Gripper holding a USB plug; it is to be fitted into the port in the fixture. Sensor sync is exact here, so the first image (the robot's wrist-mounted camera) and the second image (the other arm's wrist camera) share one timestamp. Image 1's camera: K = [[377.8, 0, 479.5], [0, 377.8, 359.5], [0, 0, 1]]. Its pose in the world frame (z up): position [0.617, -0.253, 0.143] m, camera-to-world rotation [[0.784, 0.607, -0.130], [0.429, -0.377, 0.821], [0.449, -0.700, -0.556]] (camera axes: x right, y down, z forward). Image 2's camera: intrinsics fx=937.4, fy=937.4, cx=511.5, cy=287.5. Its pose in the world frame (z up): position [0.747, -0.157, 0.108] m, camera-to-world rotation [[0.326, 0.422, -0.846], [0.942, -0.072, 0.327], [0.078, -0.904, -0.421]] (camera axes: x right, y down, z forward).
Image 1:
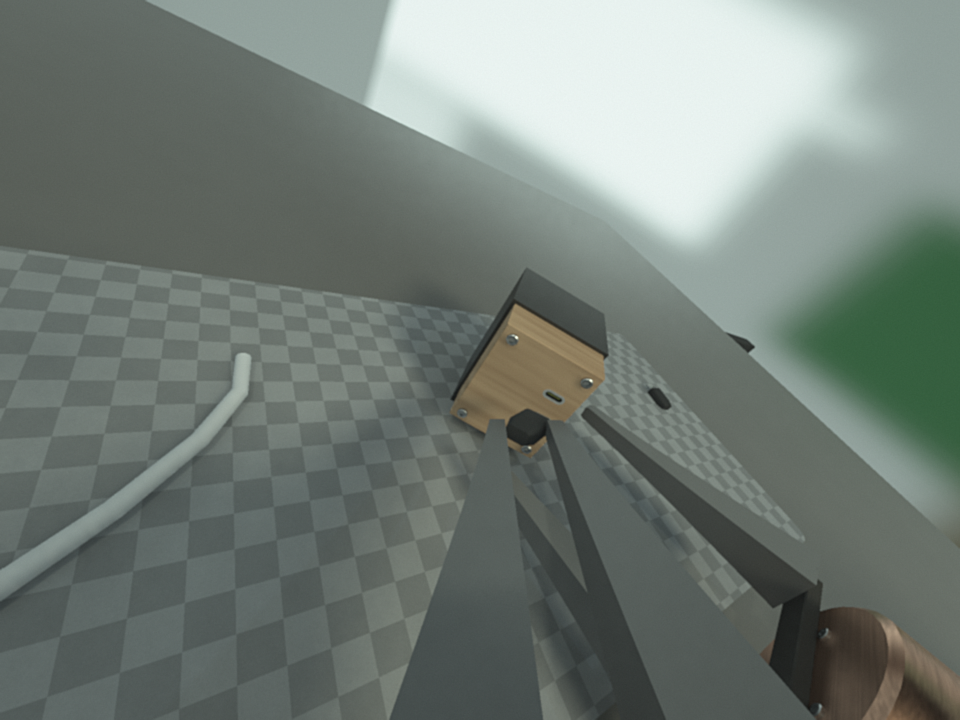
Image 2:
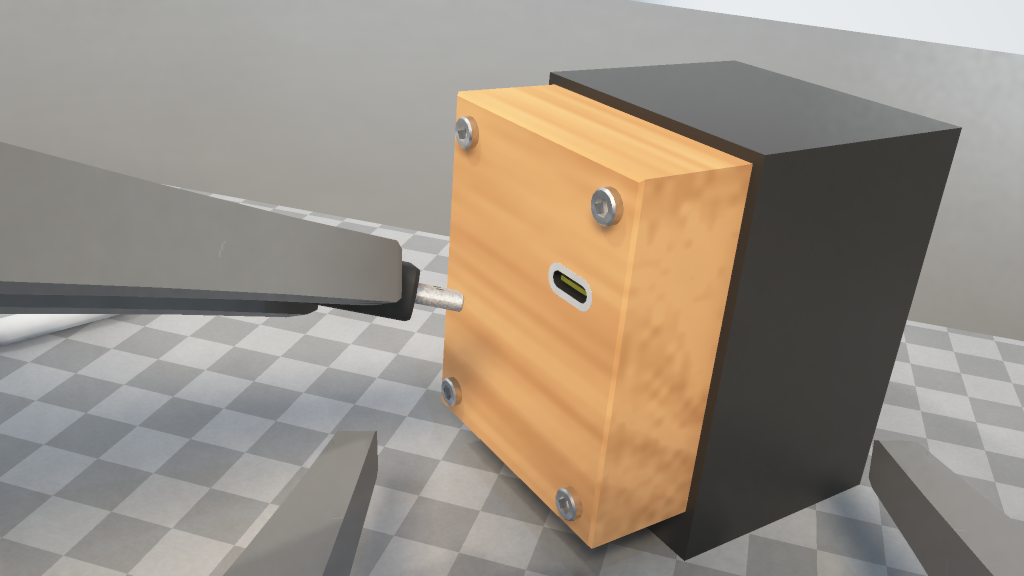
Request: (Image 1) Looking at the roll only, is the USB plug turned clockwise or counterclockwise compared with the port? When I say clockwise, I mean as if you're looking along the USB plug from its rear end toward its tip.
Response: counterclockwise
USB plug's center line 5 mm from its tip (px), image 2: [425, 294]
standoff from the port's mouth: 0.0167 m
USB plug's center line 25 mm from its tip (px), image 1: [518, 433]
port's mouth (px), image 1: [553, 397]
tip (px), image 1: [542, 417]
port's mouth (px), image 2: [569, 286]
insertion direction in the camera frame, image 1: [0.23, -0.51, 0.83]
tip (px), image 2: [459, 301]
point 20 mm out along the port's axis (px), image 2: [453, 311]

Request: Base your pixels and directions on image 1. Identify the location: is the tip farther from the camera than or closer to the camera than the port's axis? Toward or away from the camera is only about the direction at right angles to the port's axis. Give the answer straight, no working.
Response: closer

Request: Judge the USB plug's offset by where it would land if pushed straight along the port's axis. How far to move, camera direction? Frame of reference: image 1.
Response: 1.0 mm away from the camera.

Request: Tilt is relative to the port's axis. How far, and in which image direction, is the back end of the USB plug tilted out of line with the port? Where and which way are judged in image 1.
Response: 17.4° to the left

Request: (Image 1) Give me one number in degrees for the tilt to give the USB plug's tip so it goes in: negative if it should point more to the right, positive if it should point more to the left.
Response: +17.4°
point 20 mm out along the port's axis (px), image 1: [550, 425]

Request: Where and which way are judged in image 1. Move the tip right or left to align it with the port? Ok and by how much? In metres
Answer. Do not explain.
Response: right, 0.0038 m

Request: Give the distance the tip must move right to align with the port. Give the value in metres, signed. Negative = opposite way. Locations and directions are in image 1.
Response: 0.0038
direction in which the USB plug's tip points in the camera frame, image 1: [0.49, -0.10, 0.87]

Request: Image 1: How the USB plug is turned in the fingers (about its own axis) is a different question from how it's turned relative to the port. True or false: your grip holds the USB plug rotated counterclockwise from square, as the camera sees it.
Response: False

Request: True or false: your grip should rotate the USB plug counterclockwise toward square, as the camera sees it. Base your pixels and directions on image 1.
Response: True
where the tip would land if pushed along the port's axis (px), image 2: [554, 281]

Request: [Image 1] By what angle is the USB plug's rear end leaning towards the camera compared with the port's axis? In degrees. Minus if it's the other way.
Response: 22.7

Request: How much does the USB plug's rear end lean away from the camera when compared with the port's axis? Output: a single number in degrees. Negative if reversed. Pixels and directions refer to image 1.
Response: -22.7
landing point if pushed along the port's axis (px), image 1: [545, 394]

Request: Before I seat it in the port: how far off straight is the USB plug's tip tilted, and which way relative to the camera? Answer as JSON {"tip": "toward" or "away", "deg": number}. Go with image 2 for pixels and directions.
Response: {"tip": "toward", "deg": 17.7}

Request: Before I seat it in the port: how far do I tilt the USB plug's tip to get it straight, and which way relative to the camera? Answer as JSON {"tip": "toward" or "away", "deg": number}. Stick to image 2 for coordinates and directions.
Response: {"tip": "away", "deg": 17.7}
